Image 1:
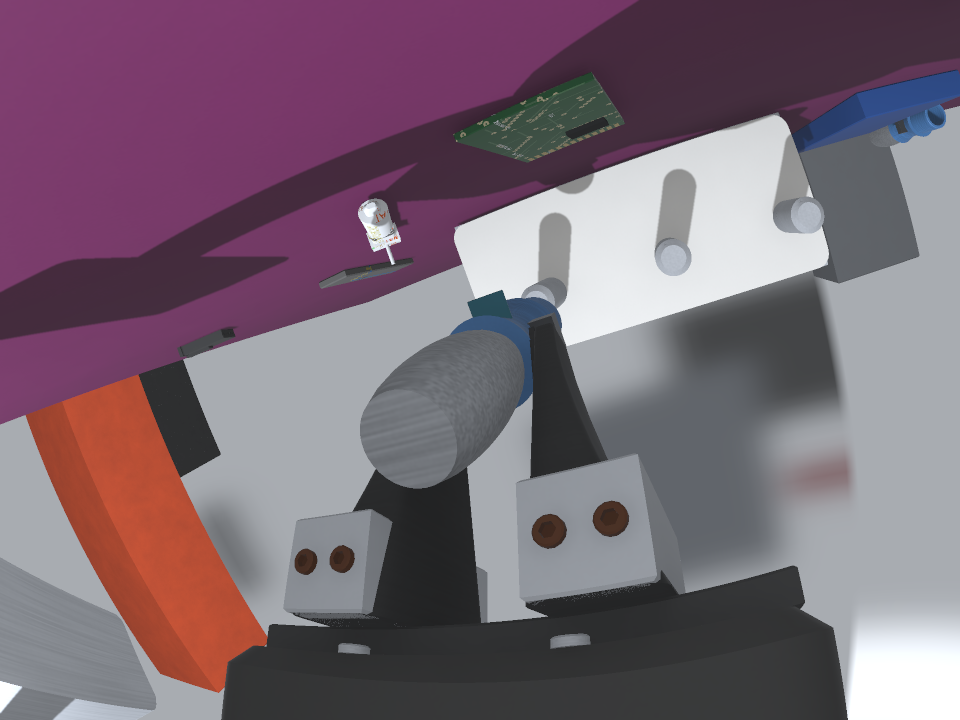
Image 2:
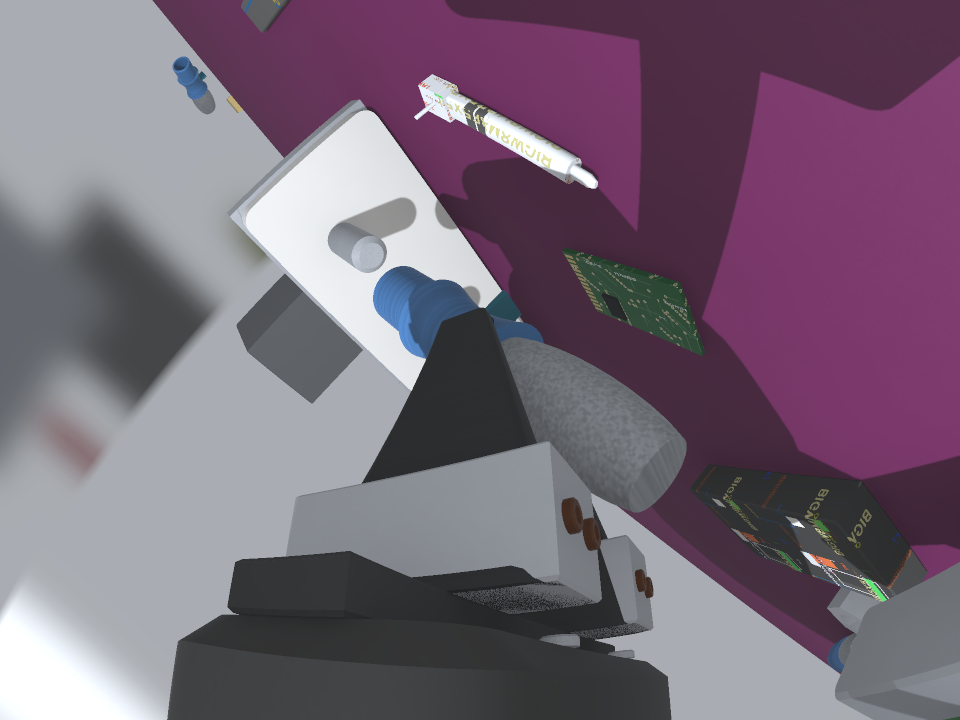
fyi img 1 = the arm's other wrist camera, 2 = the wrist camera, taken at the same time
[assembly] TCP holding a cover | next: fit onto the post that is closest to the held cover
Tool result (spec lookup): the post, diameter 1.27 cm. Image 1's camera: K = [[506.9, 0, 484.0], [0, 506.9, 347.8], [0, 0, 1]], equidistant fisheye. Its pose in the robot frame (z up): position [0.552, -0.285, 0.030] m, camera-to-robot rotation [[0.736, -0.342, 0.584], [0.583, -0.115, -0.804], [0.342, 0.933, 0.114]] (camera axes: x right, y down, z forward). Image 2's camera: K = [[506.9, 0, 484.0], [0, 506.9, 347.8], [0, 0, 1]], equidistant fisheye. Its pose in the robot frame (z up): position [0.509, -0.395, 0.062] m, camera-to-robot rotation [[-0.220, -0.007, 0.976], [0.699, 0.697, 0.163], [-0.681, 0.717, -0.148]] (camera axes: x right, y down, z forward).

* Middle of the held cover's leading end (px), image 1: [534, 324]
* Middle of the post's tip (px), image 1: [536, 303]
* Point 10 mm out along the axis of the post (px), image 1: [529, 307]
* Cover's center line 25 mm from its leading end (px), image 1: [516, 340]
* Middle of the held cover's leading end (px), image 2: [399, 293]
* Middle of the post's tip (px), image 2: [371, 255]
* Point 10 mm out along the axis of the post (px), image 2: [383, 262]
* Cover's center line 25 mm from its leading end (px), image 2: [443, 324]
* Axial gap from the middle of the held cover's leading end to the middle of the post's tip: 24.4 mm
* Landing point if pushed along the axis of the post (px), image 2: [368, 272]
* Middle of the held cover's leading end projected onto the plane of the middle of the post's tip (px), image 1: [549, 311]
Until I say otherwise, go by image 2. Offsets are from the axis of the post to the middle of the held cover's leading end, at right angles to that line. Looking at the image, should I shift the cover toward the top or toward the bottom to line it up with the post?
Shift it toward the top of the image.
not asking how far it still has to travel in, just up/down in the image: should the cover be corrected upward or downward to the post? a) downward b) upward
b
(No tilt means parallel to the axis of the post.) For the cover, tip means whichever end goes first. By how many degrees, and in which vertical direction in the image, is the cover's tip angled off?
2° up
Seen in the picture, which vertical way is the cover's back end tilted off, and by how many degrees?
Down, 2°
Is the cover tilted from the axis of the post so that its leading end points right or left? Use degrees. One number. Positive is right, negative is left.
-1
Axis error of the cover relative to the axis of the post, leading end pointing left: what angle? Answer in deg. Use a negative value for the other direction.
1
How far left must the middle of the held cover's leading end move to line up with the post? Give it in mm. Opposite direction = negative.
-1.6
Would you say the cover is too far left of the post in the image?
Yes
